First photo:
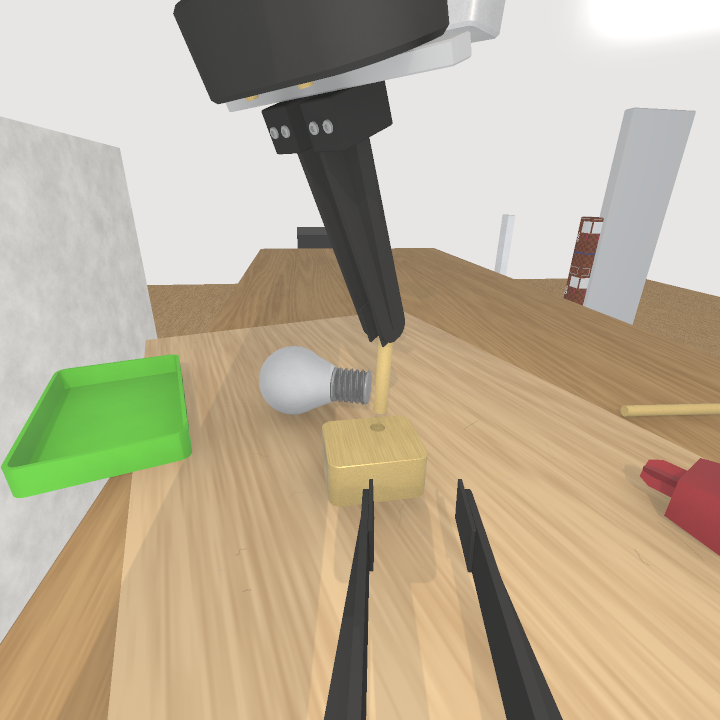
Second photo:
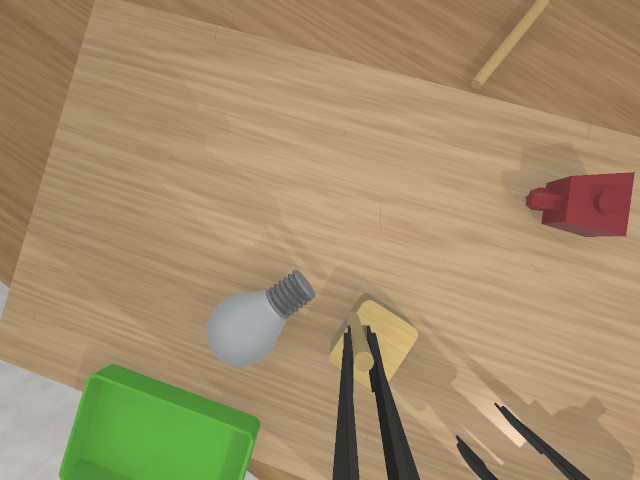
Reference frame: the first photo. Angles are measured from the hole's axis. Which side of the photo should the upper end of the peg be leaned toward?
The left.

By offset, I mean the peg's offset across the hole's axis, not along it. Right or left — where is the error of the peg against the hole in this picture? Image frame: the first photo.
Right

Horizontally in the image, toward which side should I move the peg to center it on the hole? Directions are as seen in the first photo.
The left.

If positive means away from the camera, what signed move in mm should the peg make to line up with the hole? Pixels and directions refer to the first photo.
-13.3 mm
